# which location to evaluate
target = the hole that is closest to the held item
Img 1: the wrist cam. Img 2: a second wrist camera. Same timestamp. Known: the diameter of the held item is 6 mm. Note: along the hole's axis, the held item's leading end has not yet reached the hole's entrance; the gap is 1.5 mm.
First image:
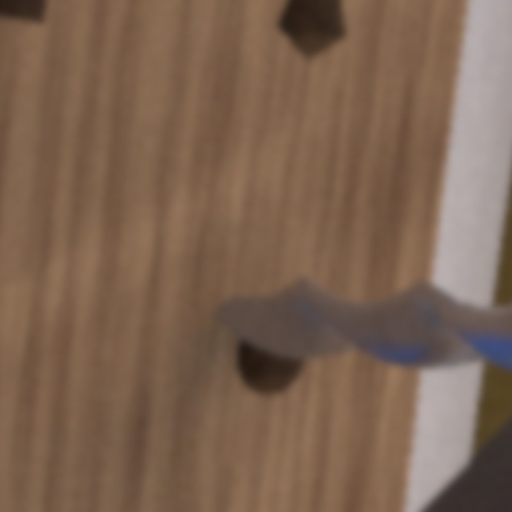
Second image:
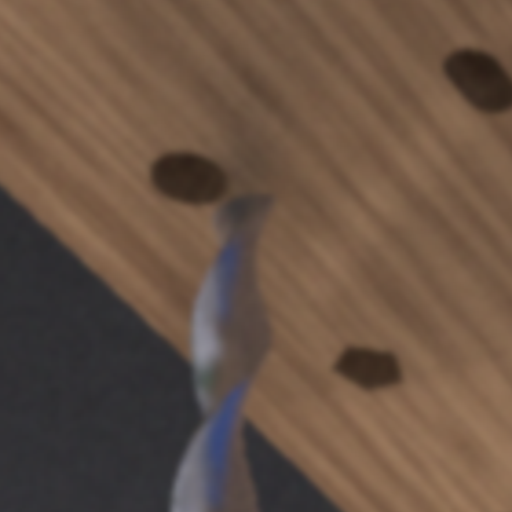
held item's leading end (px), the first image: [251, 313]
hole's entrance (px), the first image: [271, 355]
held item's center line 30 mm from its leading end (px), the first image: [489, 328]
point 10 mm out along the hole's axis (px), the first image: [342, 376]
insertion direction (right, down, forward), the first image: [-0.70, -0.09, 0.70]
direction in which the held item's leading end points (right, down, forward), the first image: [-0.70, 0.01, 0.71]
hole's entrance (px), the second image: [189, 179]
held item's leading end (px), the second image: [243, 207]
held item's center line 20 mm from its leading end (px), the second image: [222, 430]
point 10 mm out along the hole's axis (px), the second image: [167, 277]
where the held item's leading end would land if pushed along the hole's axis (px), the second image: [246, 193]
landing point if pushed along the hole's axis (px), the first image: [240, 310]
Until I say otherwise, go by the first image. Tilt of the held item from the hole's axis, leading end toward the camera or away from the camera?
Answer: away
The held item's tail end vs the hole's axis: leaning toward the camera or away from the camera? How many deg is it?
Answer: toward, 2.2°
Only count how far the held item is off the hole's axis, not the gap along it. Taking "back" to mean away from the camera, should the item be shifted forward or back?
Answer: back
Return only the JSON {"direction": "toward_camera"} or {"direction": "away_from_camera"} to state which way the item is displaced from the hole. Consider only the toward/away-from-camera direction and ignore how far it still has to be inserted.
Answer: {"direction": "toward_camera"}
